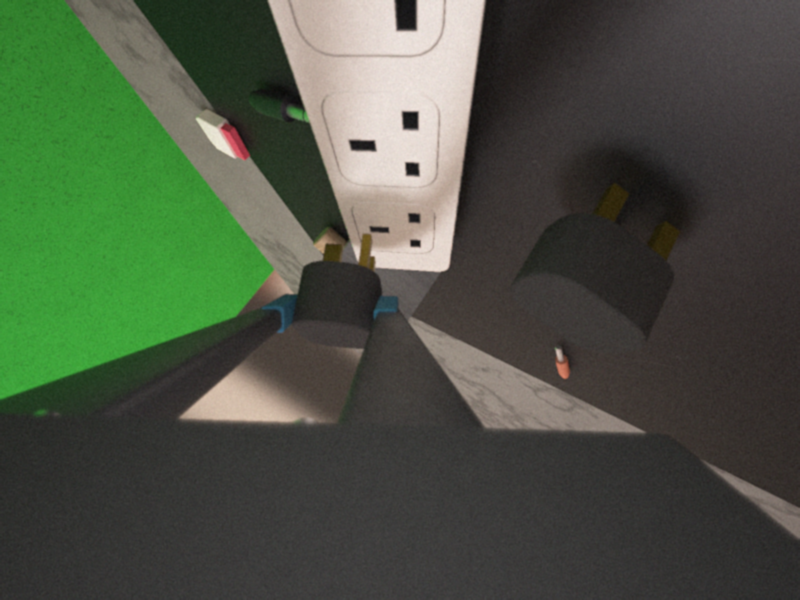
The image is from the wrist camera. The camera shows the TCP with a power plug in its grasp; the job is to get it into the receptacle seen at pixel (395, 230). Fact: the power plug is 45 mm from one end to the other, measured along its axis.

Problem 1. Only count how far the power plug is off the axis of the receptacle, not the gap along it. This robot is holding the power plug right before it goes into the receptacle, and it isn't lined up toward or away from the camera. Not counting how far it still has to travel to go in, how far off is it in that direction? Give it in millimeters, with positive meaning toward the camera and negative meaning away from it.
-5.8 mm

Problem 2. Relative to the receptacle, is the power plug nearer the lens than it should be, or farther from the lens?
Farther

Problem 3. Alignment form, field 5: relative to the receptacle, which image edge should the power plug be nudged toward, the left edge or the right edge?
Right edge

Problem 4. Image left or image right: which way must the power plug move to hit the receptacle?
Image right

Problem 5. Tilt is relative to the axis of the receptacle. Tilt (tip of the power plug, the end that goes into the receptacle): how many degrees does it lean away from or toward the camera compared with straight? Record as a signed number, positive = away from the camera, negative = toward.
-2°

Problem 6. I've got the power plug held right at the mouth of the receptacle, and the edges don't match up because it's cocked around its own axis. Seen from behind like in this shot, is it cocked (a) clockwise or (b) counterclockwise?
a

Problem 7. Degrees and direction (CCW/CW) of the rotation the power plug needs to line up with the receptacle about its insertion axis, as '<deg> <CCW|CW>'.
3 CCW

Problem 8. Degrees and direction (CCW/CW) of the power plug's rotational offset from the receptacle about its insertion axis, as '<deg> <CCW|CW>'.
3 CW
